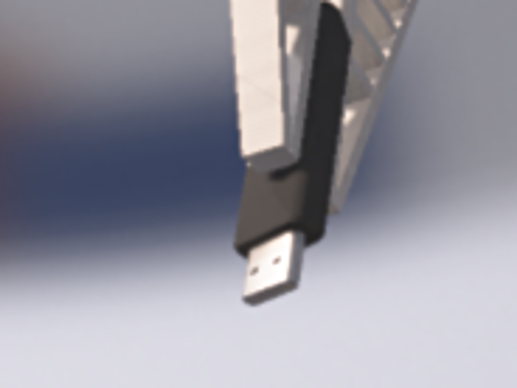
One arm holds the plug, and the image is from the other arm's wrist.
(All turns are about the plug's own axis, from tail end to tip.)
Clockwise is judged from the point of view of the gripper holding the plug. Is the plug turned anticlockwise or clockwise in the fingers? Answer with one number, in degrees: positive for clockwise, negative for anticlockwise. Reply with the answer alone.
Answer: 17
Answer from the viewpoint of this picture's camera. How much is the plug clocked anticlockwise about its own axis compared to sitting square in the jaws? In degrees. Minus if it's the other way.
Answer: 17
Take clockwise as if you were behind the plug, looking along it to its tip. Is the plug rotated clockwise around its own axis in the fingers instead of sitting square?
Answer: Yes
